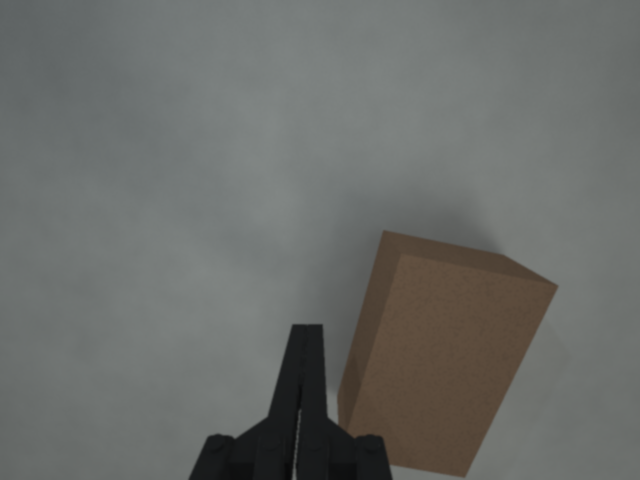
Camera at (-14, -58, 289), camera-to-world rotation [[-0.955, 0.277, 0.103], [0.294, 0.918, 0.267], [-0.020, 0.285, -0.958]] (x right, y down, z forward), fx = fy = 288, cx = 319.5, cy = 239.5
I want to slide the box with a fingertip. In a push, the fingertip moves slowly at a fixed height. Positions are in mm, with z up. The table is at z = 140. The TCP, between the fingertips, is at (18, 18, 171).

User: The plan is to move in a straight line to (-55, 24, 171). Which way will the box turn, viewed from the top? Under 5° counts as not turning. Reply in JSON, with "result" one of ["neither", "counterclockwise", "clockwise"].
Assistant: {"result": "clockwise"}
